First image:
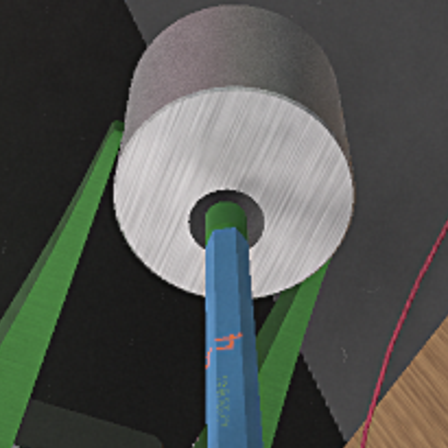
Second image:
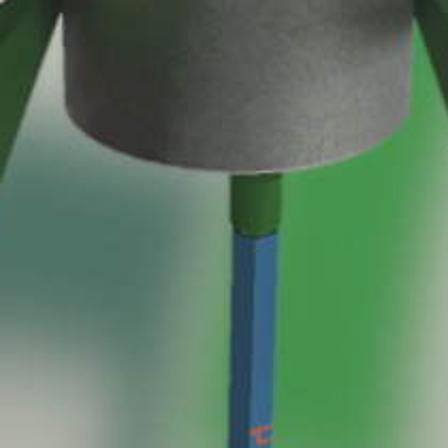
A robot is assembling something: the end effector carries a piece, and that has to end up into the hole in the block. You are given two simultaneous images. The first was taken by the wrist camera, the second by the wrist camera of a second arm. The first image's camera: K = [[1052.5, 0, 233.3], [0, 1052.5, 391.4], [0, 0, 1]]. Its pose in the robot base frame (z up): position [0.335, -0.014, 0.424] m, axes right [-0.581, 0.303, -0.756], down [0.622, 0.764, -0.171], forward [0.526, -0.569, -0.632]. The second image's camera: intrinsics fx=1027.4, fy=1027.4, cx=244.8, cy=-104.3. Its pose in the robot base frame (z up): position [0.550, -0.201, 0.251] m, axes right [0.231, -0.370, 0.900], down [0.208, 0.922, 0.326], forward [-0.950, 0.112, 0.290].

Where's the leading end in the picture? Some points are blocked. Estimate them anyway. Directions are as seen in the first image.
(225, 217)
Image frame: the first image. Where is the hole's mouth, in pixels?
(226, 223)
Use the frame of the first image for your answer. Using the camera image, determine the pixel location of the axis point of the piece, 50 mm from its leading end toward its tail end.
(232, 384)
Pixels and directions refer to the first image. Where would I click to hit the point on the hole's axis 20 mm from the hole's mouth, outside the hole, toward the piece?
(226, 280)
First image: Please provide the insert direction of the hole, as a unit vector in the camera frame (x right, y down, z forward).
[0.00, -0.65, 0.76]
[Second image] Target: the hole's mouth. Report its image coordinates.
(234, 109)
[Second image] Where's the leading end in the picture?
(256, 163)
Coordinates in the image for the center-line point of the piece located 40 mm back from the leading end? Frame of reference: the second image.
(250, 399)
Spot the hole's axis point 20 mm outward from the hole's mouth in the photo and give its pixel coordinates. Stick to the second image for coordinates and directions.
(233, 244)
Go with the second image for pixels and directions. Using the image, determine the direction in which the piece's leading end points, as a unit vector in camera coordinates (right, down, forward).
[0.02, -0.97, -0.25]
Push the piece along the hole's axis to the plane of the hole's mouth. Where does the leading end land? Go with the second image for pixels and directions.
(257, 87)
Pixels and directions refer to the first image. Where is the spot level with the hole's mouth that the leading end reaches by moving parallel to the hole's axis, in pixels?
(226, 186)
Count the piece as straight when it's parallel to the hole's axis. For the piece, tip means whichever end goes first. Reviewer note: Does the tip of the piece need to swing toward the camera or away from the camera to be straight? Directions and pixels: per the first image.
The tip needs to swing 2° toward the camera.
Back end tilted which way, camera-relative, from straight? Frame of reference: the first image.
Toward the camera.
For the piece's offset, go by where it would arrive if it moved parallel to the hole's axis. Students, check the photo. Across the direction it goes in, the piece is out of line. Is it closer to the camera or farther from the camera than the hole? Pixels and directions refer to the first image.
Closer
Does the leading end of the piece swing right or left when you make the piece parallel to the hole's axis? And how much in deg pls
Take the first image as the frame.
right, 1°
